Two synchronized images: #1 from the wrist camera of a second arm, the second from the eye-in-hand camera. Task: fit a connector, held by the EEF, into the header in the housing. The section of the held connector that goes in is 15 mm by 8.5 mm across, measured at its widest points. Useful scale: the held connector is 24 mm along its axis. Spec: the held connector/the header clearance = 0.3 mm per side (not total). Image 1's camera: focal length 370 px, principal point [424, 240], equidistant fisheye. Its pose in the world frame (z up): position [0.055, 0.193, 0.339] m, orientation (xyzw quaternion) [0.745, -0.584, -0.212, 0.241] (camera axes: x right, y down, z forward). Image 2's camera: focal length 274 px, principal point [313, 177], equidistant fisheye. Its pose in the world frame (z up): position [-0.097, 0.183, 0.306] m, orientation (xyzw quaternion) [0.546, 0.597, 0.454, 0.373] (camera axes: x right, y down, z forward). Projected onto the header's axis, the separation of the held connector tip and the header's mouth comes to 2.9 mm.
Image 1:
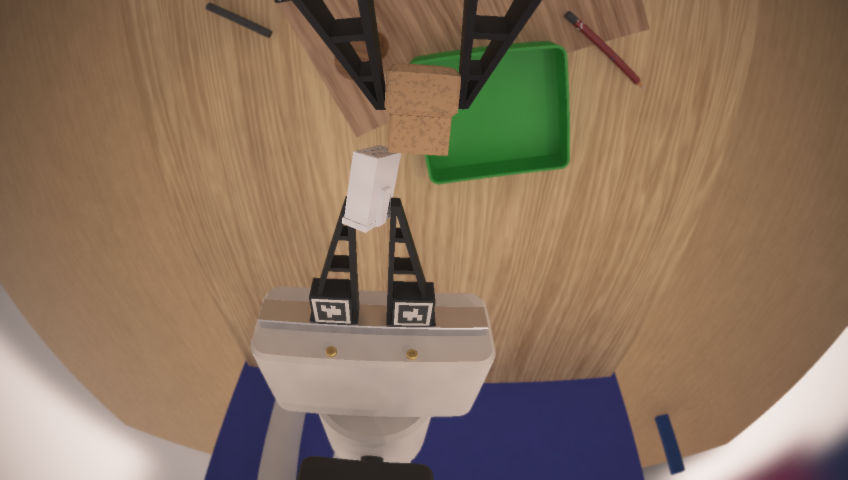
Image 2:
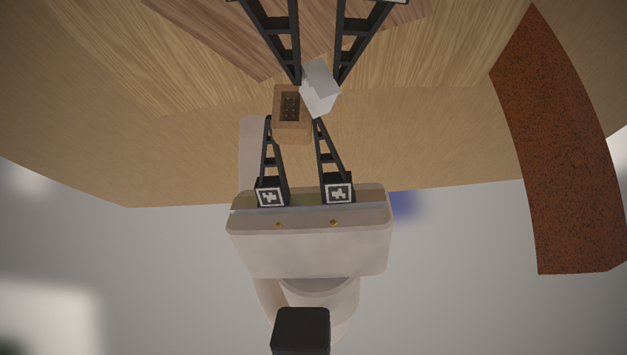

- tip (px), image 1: [378, 150]
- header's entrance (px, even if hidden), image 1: [416, 144]
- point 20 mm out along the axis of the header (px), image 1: [411, 204]
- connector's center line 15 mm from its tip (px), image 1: [370, 195]
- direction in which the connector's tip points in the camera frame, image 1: [0.20, -0.87, -0.45]
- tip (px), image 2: [314, 101]
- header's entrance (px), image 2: [290, 105]
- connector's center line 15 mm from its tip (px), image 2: [318, 87]
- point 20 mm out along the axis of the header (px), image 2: [285, 86]
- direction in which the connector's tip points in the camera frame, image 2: [-0.11, 0.13, 0.99]
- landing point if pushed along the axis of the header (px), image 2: [314, 104]
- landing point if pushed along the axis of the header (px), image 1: [378, 141]

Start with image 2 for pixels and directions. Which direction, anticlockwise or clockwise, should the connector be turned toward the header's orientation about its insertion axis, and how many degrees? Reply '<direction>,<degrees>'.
clockwise,28

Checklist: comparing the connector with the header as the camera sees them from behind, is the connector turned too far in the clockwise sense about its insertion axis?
No

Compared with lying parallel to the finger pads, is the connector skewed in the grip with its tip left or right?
left

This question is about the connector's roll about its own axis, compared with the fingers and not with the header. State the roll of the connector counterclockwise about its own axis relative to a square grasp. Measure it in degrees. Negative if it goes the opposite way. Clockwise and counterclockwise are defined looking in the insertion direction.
28

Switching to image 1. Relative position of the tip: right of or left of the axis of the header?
left

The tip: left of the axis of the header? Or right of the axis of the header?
left
